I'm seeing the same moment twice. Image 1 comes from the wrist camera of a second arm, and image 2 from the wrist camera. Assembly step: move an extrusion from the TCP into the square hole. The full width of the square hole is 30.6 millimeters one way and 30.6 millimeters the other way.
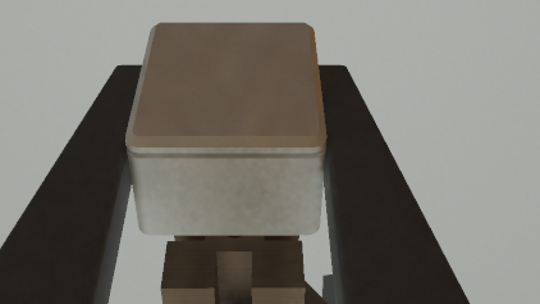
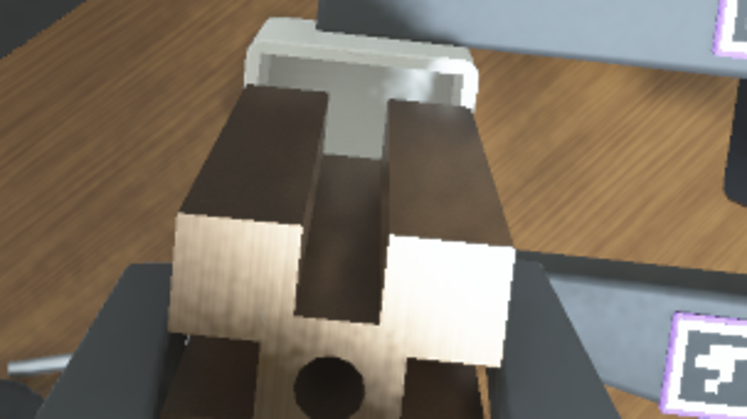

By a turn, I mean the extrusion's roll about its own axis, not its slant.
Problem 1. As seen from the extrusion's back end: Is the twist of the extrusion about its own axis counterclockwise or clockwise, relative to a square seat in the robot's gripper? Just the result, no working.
clockwise
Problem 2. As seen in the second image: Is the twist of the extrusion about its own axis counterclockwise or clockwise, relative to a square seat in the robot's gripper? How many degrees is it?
clockwise, 7°
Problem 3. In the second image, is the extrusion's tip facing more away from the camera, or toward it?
away
